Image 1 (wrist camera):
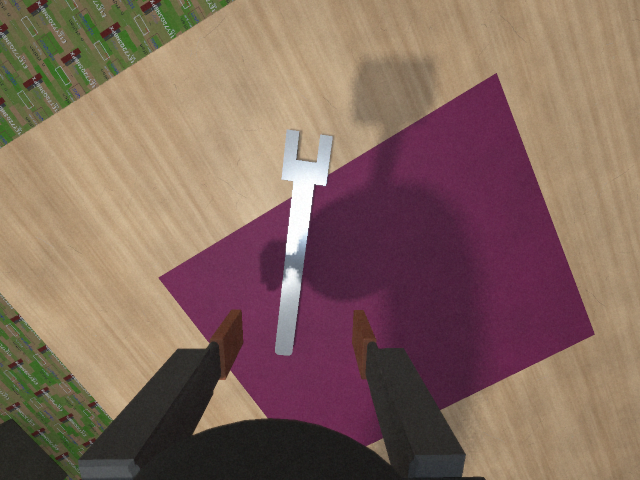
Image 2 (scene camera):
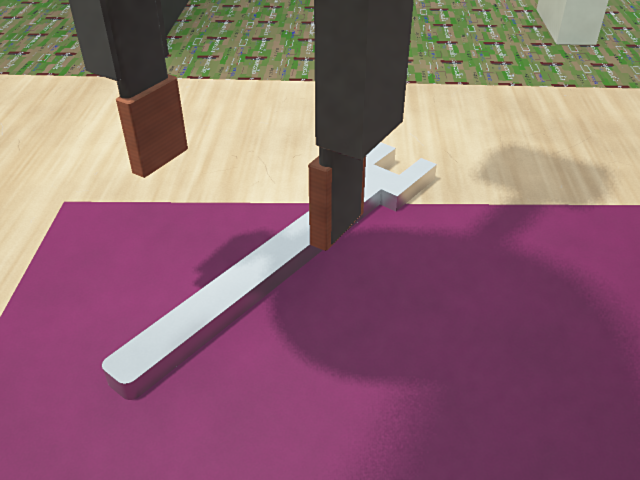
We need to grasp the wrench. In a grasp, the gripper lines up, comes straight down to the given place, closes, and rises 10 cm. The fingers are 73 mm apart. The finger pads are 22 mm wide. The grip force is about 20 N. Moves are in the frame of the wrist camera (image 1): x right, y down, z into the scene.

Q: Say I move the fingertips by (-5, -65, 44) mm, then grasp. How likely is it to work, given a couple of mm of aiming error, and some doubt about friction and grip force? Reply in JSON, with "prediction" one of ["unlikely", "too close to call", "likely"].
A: {"prediction": "likely"}

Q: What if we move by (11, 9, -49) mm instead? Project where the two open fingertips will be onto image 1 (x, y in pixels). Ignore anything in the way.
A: (230, 389) and (392, 388)

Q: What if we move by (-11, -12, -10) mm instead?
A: (218, 313) and (336, 314)

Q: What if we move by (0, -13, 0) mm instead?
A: (242, 306) and (352, 307)

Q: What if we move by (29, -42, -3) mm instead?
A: (286, 263) and (397, 264)

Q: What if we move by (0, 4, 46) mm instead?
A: (260, 311) and (345, 311)

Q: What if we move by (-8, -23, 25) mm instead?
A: (243, 284) and (338, 284)

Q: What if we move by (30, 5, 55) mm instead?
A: (297, 309) and (377, 309)
